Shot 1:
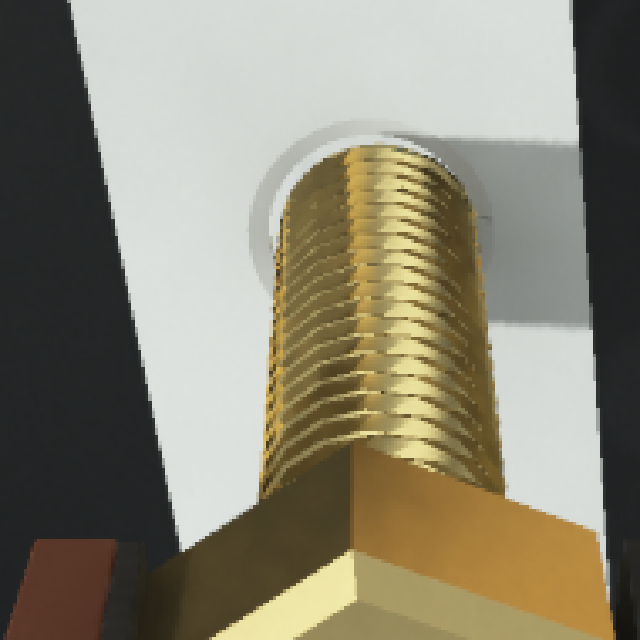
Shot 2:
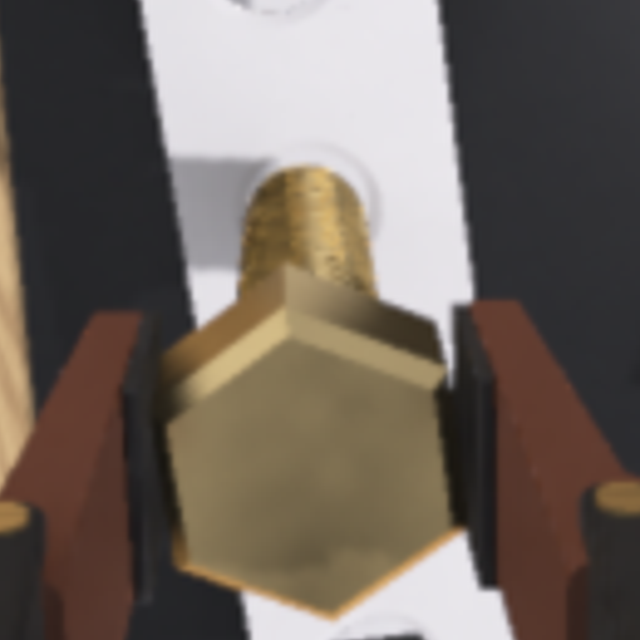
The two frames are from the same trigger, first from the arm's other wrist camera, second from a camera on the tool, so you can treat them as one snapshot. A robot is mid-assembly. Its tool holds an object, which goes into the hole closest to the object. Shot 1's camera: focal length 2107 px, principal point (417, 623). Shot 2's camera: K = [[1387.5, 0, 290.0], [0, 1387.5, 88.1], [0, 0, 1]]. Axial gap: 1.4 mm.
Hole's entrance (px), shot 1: (371, 236)
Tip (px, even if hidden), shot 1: (377, 234)
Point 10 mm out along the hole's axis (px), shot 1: (371, 280)
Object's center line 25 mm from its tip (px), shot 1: (379, 354)
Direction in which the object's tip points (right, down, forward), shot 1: [-0.02, -0.58, 0.82]
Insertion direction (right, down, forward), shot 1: [-0.02, -0.57, 0.82]
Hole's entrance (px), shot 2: (308, 211)
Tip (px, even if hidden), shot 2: (304, 219)
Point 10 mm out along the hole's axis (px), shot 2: (309, 231)
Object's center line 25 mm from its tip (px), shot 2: (306, 272)
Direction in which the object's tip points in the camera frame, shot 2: [0.00, -0.22, 0.98]
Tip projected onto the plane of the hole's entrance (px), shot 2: (304, 216)
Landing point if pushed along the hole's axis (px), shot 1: (377, 228)
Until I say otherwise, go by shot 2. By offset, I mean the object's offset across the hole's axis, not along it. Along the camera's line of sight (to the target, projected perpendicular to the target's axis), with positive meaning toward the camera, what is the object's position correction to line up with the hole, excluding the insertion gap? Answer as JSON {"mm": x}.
{"mm": 1}
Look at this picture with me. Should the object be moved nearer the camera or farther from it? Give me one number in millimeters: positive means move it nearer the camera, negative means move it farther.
+1 mm
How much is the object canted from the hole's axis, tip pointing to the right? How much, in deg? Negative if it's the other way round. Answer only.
0
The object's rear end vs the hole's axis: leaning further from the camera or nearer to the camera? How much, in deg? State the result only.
0 deg
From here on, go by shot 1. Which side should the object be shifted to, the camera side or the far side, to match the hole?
The far side, 1 mm.
